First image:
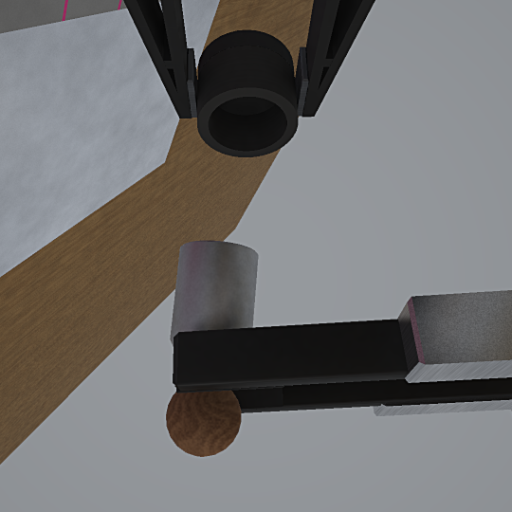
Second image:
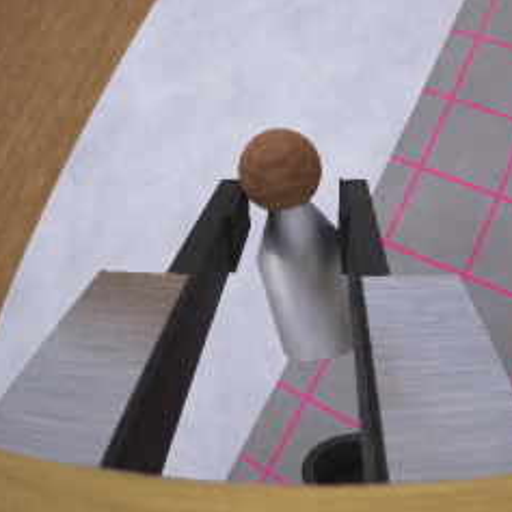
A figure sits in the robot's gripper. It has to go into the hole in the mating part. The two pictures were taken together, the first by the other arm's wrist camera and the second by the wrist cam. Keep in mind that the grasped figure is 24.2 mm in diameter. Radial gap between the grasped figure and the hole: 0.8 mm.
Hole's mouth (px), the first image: (247, 125)
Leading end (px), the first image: (219, 251)
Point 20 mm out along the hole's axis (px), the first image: (249, 176)
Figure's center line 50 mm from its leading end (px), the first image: (203, 418)
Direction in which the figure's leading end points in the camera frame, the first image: [0.08, -0.98, 0.20]
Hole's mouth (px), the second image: (356, 468)
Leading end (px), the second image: (325, 341)
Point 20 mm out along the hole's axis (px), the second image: (355, 421)
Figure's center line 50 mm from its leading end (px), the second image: (279, 168)
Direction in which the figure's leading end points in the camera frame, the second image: [0.24, 0.96, 0.13]
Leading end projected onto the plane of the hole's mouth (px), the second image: (331, 447)
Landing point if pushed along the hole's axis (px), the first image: (218, 142)
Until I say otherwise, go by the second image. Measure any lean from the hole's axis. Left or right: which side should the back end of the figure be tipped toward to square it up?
Right
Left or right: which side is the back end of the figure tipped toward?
Left
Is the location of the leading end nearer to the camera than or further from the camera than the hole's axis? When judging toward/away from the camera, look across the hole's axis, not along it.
Further
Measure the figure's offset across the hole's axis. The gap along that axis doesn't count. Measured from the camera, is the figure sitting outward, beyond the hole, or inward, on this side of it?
Outward
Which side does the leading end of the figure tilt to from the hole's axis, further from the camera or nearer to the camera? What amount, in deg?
Nearer, 7 degrees
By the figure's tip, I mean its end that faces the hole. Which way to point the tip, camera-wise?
Away from the camera.
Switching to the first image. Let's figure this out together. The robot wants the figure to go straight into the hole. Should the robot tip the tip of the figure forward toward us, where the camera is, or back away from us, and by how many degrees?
Back away from us, 12 degrees.
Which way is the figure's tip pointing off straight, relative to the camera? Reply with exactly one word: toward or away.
toward
